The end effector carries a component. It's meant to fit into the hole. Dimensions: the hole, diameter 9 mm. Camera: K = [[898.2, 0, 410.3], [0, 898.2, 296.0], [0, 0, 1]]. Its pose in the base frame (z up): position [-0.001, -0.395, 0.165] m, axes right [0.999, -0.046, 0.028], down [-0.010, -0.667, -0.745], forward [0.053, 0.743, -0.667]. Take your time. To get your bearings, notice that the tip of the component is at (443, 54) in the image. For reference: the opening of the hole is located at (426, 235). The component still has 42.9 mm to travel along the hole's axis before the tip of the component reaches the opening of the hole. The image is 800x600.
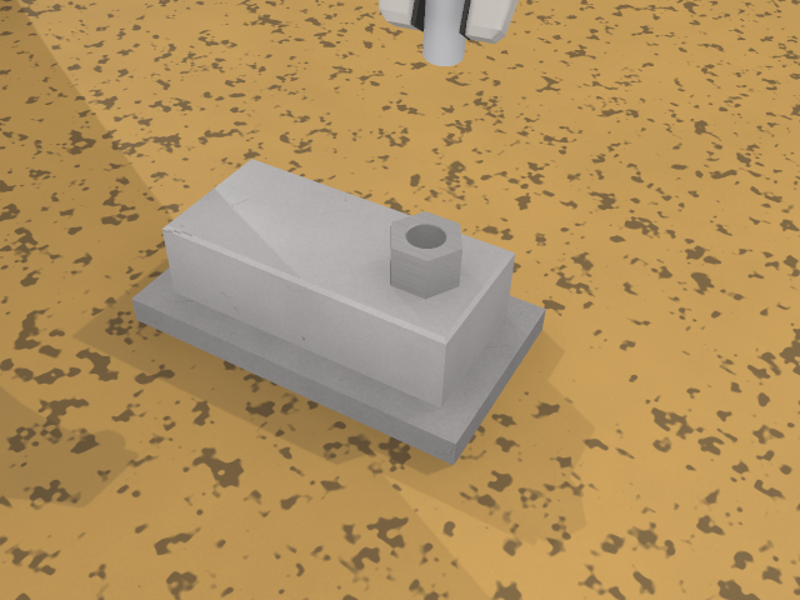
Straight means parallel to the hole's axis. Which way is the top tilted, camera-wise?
Toward the camera.

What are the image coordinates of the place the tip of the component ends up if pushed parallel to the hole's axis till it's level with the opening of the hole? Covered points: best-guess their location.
(433, 228)

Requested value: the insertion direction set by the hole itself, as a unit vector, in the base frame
[0.00, 0.00, -1.00]

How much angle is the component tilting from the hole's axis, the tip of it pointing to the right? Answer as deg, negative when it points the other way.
-1

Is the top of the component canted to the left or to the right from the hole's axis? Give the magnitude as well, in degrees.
right, 1°

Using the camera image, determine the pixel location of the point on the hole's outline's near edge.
(425, 248)

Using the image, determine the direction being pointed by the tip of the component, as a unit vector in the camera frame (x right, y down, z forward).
[-0.04, 0.64, 0.76]

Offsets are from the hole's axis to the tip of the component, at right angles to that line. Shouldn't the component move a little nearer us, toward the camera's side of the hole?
Yes

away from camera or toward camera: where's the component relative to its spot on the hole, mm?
away from camera, 2.9 mm

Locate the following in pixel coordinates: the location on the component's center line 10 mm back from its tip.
(446, 8)

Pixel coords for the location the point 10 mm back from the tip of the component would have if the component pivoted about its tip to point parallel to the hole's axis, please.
(446, 4)

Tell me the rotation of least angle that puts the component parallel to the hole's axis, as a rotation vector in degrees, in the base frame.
[-8, 0, 0]

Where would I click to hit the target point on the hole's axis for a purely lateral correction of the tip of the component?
(435, 60)
